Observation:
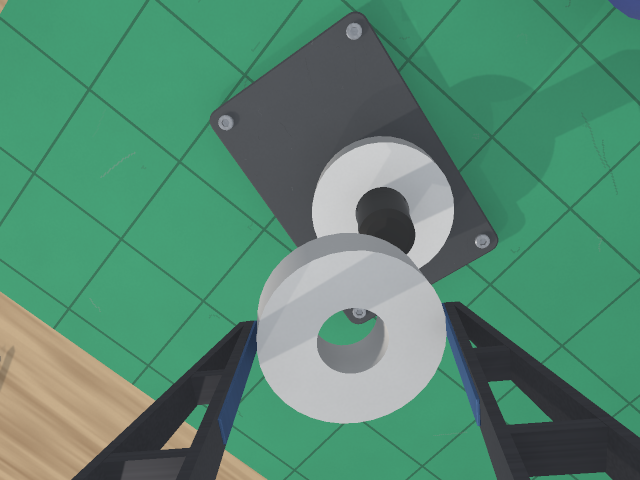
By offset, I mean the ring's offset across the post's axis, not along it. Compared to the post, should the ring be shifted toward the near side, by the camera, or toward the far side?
Toward the near side, 15.8 mm.
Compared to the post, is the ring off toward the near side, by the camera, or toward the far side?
Toward the far side, 15.8 mm.
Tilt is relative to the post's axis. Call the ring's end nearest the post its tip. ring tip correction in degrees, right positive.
9
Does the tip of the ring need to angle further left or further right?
Further right
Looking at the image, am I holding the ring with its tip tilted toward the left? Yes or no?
Yes
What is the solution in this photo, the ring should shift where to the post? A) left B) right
B
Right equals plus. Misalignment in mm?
-12.9 mm
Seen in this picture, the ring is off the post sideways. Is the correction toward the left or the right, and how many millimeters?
Toward the right, 12.9 mm
